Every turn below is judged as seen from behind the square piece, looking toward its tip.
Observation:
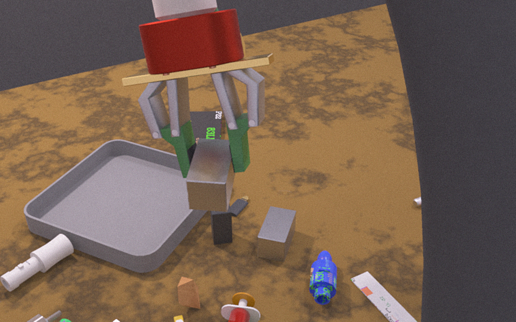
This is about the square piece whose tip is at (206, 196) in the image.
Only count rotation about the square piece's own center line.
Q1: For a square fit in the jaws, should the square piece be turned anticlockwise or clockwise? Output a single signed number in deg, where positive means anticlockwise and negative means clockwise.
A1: -13
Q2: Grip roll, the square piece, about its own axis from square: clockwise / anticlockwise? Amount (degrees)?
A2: anticlockwise, 13°
